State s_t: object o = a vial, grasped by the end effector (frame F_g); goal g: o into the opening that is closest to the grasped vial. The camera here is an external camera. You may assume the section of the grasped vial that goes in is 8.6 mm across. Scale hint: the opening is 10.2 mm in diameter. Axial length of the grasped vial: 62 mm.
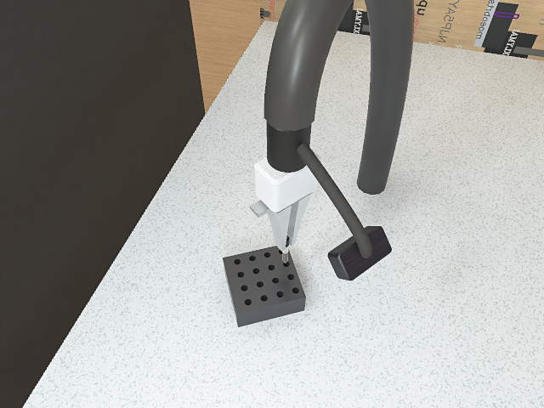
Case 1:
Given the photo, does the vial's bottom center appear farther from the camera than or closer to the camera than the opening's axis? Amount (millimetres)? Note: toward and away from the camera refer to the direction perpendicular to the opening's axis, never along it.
0.8 mm farther
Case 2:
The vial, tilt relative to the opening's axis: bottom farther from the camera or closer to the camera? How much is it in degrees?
0°
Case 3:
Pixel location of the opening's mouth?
(286, 264)
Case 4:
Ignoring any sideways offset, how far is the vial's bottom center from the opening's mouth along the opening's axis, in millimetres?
Can't tell exactly at this size: roughly 0 to 19 mm. A closer look would settle it.
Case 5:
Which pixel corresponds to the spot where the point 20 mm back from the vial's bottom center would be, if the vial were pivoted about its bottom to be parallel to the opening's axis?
(285, 255)
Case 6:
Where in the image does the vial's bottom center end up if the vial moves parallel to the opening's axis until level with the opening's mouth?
(284, 263)
